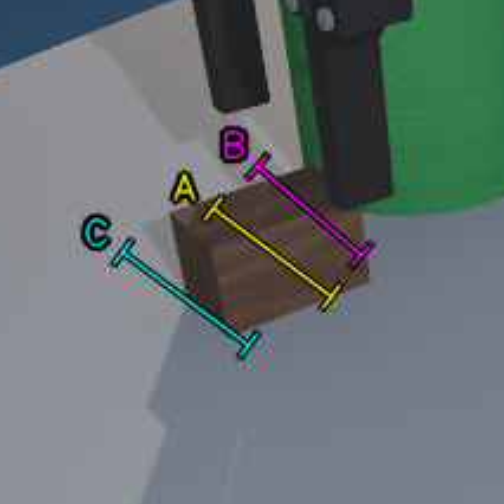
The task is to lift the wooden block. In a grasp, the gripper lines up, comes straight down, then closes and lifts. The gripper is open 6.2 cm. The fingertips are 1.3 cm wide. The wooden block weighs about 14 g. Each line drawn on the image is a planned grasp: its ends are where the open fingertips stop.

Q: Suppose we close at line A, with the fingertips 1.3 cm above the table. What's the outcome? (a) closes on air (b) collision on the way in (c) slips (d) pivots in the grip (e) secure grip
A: e
